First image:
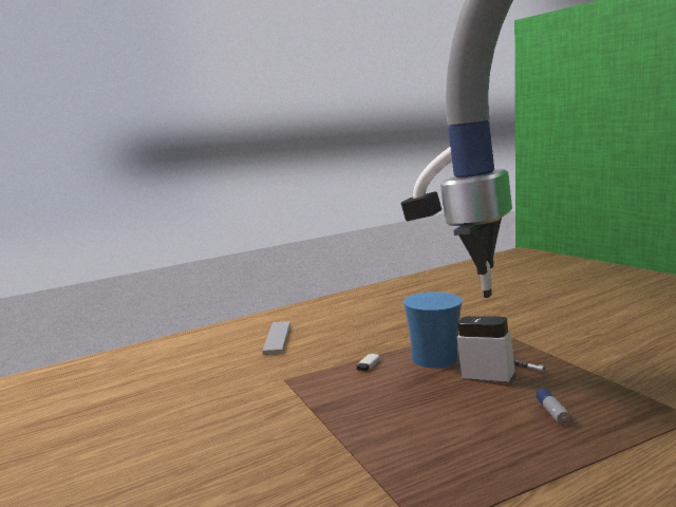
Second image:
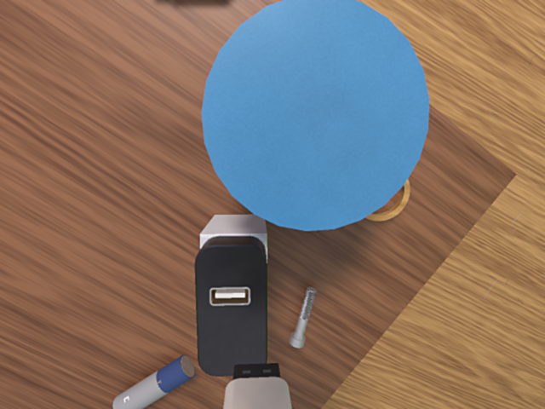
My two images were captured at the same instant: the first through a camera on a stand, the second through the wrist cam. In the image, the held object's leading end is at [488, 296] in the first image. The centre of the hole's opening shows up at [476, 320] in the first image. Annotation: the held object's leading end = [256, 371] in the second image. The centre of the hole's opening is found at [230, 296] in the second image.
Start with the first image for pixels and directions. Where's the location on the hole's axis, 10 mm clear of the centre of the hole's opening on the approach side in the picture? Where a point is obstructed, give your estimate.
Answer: [475, 311]

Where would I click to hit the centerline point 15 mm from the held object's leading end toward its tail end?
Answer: [486, 283]

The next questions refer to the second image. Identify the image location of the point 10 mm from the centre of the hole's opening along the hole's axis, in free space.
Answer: [227, 308]

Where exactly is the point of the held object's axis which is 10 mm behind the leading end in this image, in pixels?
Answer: [257, 394]

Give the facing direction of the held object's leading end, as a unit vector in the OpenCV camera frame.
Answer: [-0.06, -0.12, 0.99]

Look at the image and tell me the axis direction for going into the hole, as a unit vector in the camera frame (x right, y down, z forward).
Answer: [-0.05, -0.13, 0.99]

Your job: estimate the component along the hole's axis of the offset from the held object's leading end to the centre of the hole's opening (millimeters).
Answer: 25.0

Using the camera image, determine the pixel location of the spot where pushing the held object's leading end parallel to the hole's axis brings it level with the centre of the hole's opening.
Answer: [256, 329]

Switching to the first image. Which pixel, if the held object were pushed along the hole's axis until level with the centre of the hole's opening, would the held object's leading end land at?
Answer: [490, 317]

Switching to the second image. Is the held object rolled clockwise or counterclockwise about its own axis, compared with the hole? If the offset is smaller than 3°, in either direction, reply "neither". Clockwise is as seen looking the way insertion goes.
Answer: neither

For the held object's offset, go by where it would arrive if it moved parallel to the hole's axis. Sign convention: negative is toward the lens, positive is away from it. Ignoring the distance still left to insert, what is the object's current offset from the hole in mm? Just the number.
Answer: 12.5

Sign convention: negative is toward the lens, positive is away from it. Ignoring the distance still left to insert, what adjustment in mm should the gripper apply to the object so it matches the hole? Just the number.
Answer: -12.5

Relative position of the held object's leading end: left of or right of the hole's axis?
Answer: Right

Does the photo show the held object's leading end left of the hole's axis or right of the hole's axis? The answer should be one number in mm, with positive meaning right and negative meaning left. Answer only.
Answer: 11.0
